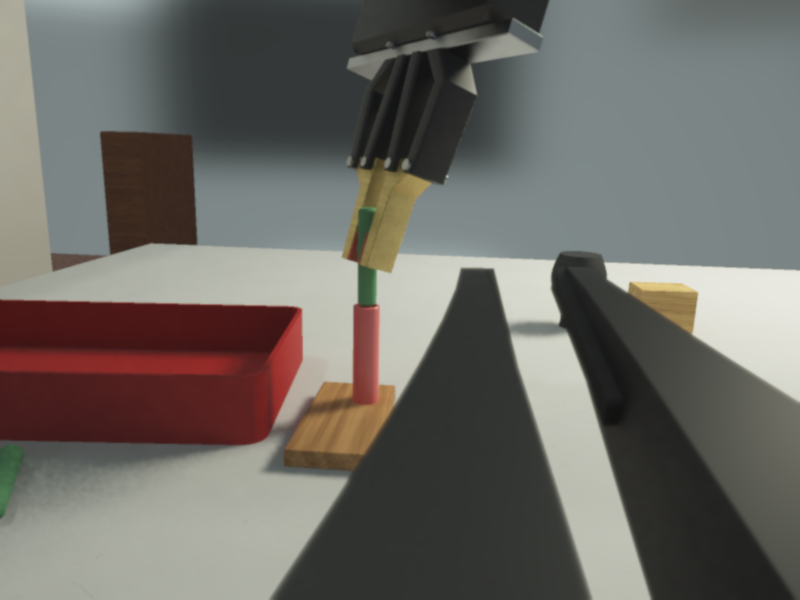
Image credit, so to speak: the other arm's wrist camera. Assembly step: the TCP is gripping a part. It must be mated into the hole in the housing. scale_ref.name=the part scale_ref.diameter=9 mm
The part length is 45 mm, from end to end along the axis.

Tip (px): (366, 305)
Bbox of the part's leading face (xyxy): [359, 303, 374, 306]
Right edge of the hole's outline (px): (376, 305)
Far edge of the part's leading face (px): (366, 303)
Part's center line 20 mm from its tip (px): (367, 262)
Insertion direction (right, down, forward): [-0.02, 0.97, 0.23]
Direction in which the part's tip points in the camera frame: [-0.02, 0.97, 0.23]
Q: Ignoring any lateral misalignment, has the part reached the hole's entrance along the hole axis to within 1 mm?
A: Yes
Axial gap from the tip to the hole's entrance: 0 mm
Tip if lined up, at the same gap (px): (366, 304)
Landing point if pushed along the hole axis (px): (366, 305)
